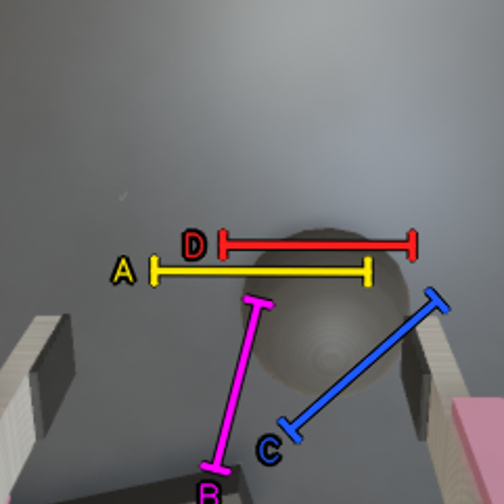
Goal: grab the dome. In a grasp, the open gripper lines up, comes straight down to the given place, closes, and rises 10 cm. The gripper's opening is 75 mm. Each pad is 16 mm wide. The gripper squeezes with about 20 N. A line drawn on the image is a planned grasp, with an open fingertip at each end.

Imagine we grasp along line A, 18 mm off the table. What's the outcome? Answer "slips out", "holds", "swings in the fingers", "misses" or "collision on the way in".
collision on the way in
